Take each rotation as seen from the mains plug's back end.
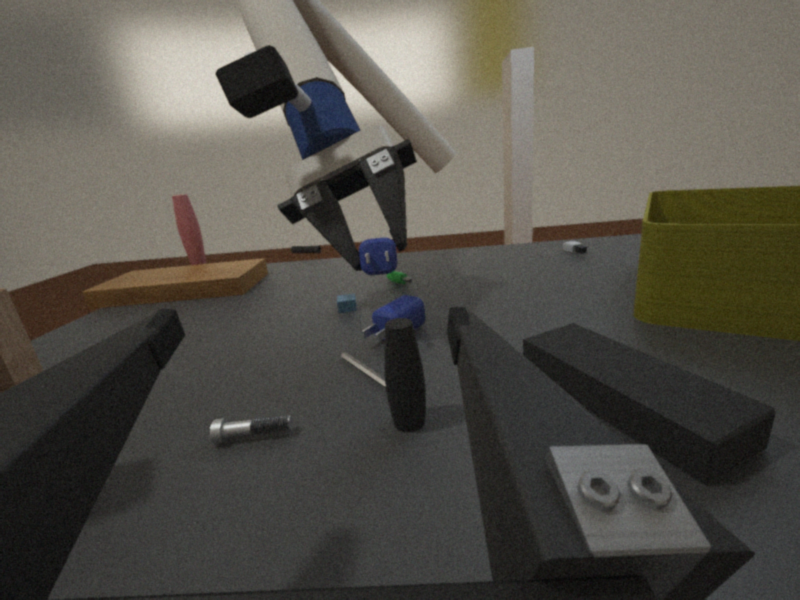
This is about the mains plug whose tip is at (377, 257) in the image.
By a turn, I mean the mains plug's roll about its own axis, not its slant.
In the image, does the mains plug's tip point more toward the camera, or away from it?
Toward
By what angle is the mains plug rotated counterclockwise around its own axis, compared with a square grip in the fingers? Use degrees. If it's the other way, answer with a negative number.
20
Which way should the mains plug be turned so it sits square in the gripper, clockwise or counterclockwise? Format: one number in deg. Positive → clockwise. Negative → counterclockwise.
20
